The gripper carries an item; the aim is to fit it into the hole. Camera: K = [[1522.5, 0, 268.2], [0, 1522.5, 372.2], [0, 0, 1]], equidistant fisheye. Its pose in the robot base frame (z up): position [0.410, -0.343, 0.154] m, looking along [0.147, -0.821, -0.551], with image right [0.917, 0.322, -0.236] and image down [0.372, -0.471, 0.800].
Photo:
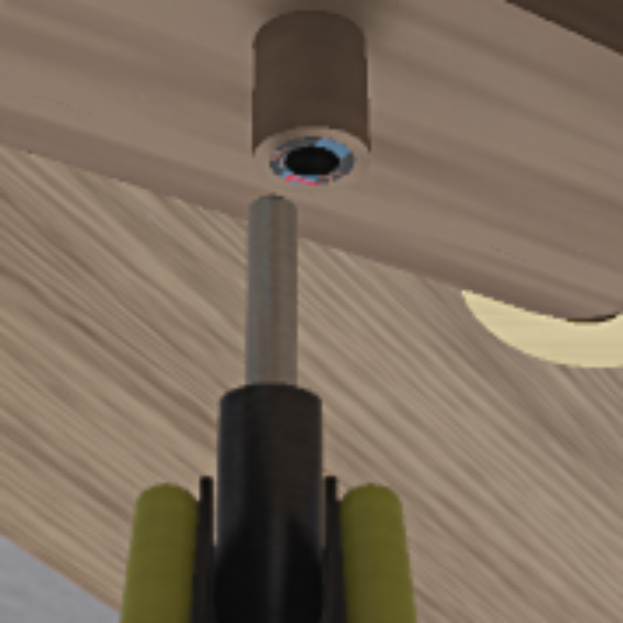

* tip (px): (272,204)
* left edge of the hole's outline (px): (283,161)
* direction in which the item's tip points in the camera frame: [0.01, -0.90, 0.44]
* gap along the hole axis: 5.1 mm
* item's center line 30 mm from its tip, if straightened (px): (272,555)
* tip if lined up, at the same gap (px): (312,213)
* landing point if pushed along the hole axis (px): (272,152)

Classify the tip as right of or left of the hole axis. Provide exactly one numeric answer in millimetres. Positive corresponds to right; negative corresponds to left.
-3.3

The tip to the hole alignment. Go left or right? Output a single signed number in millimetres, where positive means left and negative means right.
-3.3

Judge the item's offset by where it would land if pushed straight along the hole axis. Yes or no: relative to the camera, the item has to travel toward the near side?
No

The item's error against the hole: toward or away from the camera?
Toward

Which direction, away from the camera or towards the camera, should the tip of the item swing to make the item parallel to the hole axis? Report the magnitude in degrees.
0°

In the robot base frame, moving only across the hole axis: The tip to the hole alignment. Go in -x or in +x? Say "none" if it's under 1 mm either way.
+x

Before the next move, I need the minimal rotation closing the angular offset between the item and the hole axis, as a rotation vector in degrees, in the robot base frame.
[0, 0, 0]

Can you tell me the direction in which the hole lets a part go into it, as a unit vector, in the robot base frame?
[-0.27, 0.06, -0.96]
